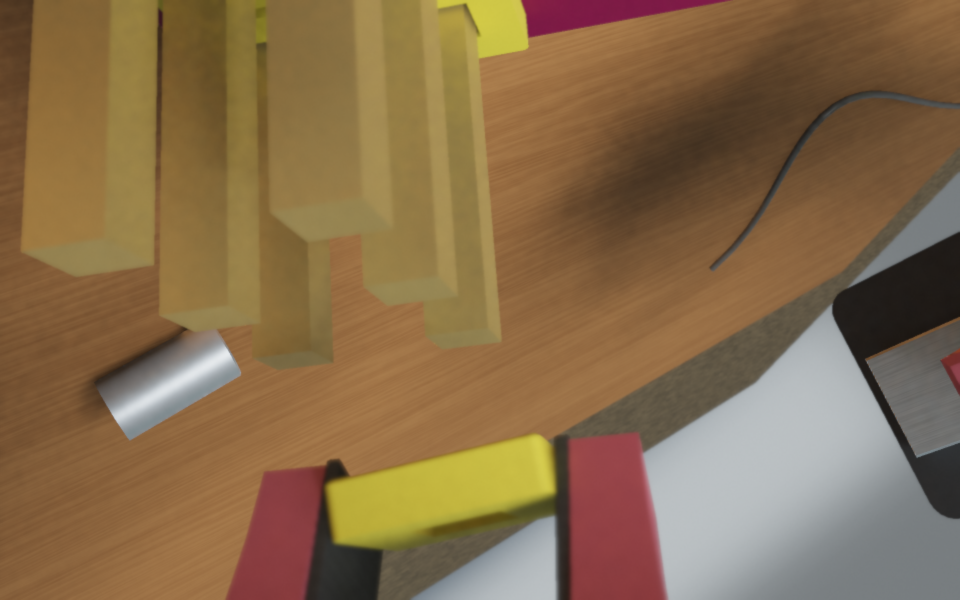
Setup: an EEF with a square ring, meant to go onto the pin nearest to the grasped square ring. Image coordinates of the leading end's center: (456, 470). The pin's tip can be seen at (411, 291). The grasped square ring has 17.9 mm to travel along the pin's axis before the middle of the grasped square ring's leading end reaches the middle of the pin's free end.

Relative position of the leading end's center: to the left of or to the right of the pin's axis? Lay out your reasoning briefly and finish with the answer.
Leading end at (456, 470), pin at (411, 291)
Gap along the axis ≈ 17.9 mm
Pushed straight on, it lands at (443, 288)
Its miss has a component of 32.2 px to the right
Scale that way ≈ 10.09 px/mm
Offset = 32.2 / 10.09 = 3.2 mm
So: Right

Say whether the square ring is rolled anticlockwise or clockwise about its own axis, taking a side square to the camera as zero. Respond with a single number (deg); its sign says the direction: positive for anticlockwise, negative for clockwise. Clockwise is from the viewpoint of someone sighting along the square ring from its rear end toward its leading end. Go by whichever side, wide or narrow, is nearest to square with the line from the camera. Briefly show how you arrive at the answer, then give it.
Across its leading end, its midline runs from (358, 493) to (556, 446)
Square to the camera, that would run from (353, 490) to (557, 450)
So it's rolled about 13° anticlockwise
So: 13

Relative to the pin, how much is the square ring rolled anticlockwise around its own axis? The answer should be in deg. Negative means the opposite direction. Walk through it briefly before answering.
Across its leading end, its midline runs from (358, 493) to (556, 446)
Matched to the pin, that would run from (359, 493) to (556, 446)
So it's rolled about 0°
So: 0

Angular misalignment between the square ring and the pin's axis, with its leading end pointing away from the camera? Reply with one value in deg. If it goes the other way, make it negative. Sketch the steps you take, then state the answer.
If it were straight, the square ring would be seen about 83° from end-on
It's seen about 81° from end-on
Its rear end leans 83 - 81 = 2° nearer to the camera, so its leading end points further from the camera
So: 2

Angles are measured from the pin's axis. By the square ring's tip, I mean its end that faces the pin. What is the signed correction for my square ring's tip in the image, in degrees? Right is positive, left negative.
7°

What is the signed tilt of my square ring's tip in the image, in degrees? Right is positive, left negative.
-7°
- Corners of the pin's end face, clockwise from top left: (363, 286), (438, 276), (457, 296), (387, 305)
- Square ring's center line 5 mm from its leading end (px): (466, 523)
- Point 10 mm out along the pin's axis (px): (417, 390)
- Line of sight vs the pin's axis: 73°
